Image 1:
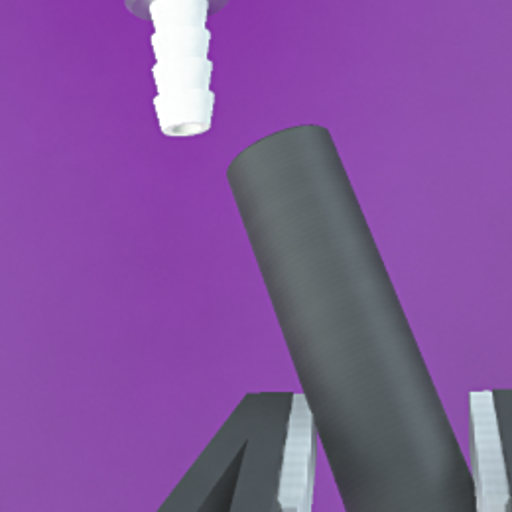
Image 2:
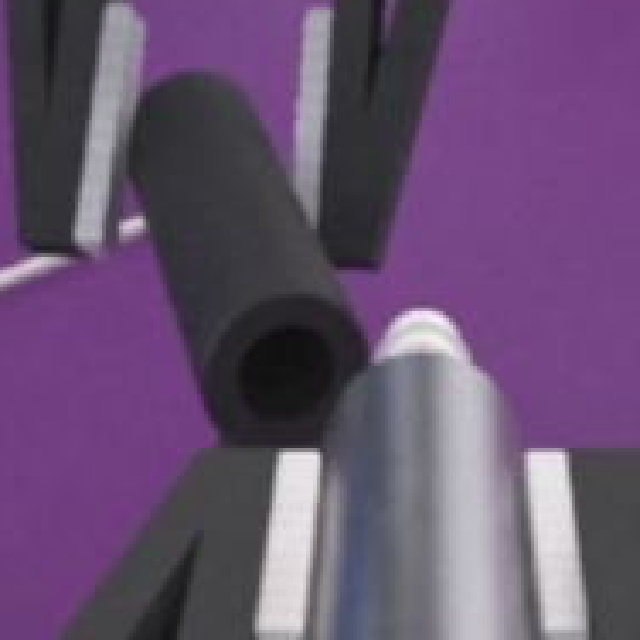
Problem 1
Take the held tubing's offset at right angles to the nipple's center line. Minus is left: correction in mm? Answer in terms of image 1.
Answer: -9 mm
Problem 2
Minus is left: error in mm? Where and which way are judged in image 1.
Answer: 9 mm
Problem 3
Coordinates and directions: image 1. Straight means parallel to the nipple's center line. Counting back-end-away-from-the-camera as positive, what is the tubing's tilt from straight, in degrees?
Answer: -7 degrees
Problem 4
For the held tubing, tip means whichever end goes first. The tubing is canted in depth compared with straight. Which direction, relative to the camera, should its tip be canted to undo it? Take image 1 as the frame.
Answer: Toward the camera
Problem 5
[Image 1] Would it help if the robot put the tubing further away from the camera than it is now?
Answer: No
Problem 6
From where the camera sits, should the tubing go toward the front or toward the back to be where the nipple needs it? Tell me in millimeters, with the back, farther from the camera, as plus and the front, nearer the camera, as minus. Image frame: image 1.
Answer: -2 mm
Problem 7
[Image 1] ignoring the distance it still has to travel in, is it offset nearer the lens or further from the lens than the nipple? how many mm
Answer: further from the lens, 2 mm
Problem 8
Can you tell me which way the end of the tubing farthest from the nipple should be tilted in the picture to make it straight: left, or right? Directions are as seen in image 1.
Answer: Left
